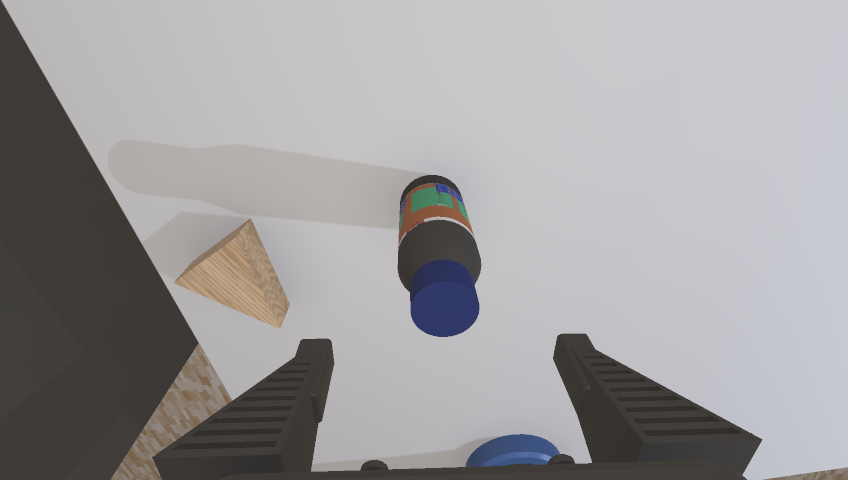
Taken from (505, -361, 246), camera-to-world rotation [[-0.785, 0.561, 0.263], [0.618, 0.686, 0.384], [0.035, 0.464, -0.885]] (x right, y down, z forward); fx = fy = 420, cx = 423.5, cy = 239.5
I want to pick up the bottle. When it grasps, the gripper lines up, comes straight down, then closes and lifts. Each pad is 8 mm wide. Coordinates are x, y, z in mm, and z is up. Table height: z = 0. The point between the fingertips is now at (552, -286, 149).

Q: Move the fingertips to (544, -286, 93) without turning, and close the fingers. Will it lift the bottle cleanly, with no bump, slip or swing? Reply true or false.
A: false
